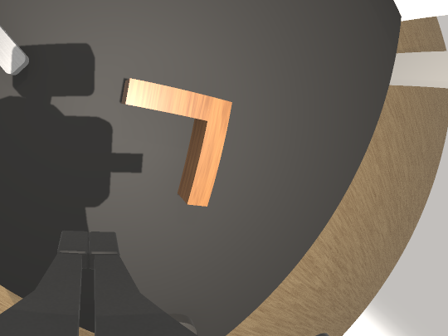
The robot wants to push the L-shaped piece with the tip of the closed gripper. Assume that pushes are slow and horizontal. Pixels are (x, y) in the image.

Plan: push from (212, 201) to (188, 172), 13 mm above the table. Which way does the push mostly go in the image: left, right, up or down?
up

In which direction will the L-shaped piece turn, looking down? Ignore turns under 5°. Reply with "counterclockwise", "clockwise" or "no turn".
clockwise
